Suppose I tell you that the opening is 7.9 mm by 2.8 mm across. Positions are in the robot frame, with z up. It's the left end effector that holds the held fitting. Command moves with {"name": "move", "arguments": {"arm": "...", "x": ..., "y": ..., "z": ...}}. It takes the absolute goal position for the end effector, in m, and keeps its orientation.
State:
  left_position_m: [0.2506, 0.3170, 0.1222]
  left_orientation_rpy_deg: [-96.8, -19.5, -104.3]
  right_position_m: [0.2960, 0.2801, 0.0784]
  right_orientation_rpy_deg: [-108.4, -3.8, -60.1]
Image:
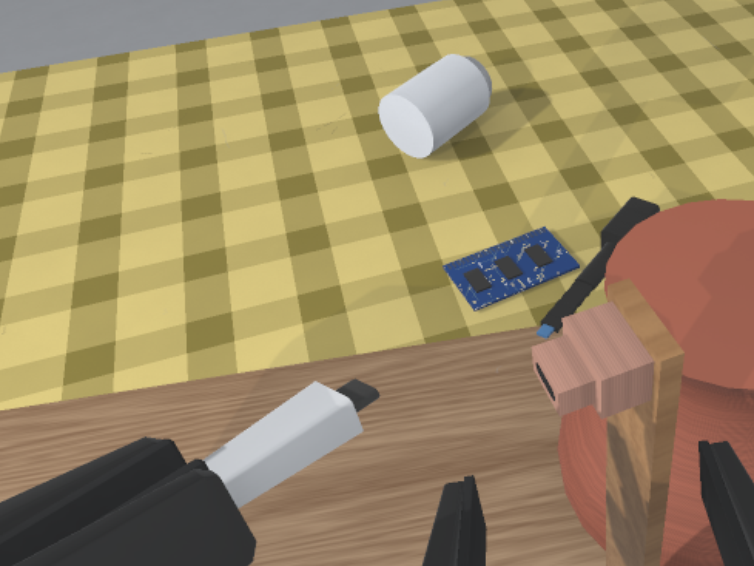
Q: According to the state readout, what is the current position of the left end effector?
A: [0.2506, 0.3170, 0.1222]
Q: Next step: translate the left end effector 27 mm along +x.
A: {"name": "move", "arguments": {"arm": "left", "x": 0.2776, "y": 0.3170, "z": 0.1222}}
